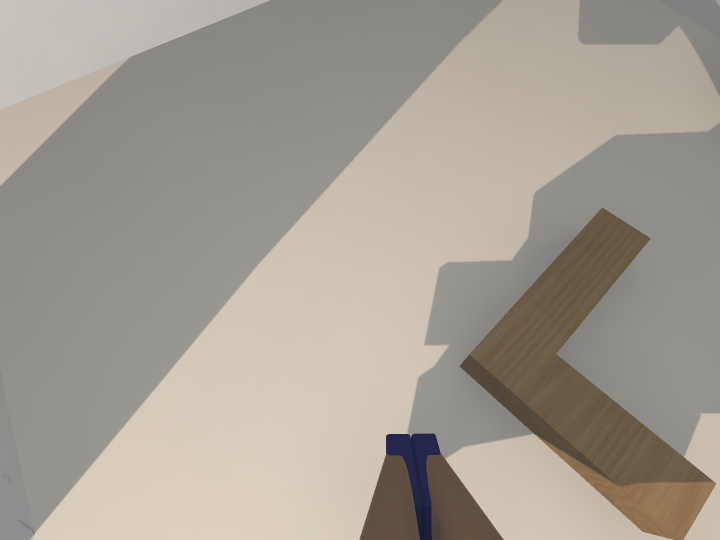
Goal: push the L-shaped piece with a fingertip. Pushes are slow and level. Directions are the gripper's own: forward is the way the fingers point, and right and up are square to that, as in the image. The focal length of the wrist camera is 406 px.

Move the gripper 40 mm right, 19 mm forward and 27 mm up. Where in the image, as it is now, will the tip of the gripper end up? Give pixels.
[519, 355]

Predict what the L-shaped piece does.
It slides, and turns clockwise by about 15° (seen from above).

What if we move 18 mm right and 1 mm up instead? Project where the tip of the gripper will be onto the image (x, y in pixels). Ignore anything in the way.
[467, 456]
